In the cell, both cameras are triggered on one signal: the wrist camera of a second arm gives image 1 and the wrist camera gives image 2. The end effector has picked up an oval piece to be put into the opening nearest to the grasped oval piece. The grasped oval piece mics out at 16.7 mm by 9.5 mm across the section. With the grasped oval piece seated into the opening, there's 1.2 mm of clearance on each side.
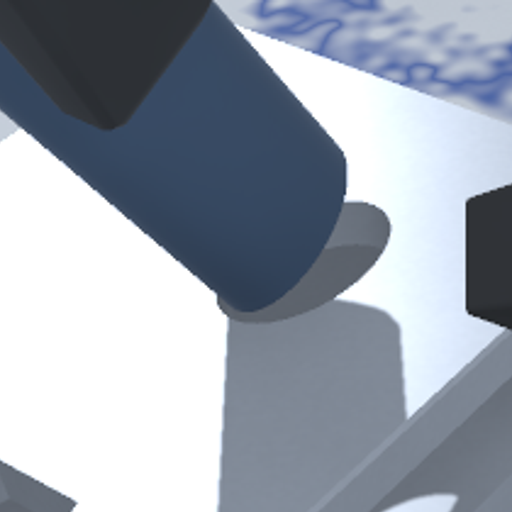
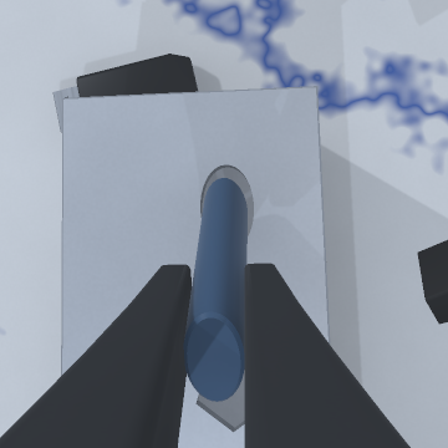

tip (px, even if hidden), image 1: (287, 228)
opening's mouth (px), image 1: (304, 259)
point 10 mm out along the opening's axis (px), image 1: (285, 161)
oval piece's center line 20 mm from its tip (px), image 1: (163, 105)
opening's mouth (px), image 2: (227, 207)
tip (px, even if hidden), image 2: (225, 212)
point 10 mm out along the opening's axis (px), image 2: (223, 204)
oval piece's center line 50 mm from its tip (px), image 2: (214, 354)
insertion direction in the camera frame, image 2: [0.14, 0.16, 0.98]
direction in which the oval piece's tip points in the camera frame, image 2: [0.11, -0.36, 0.93]
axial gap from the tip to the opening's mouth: 4.0 mm
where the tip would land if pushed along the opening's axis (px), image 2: (226, 213)
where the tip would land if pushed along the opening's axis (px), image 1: (294, 267)
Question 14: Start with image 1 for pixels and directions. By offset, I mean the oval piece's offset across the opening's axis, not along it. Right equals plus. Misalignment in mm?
-0.9 mm
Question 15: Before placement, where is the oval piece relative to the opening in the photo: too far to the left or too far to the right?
It's too far to the left.
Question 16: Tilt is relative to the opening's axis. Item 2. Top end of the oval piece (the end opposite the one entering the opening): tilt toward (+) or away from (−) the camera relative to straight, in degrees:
22°
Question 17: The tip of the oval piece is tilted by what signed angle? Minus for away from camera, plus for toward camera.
-22°
